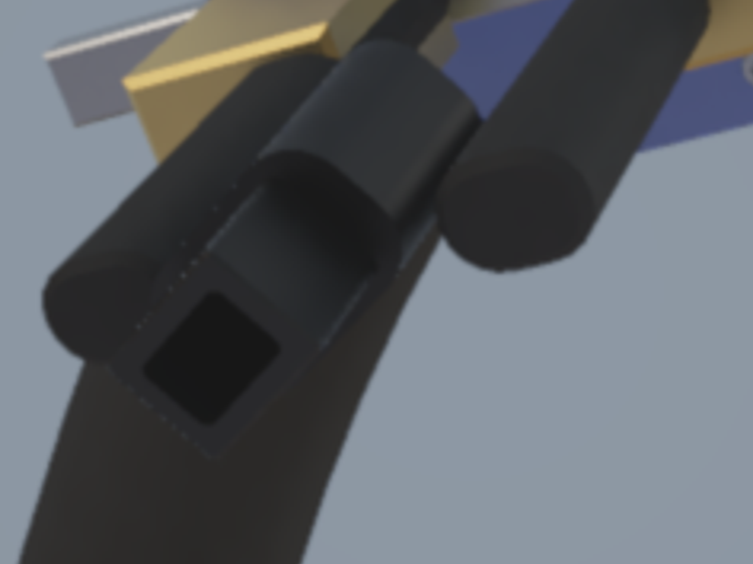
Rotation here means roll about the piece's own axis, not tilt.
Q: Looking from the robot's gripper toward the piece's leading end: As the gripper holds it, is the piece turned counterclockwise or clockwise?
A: Clockwise
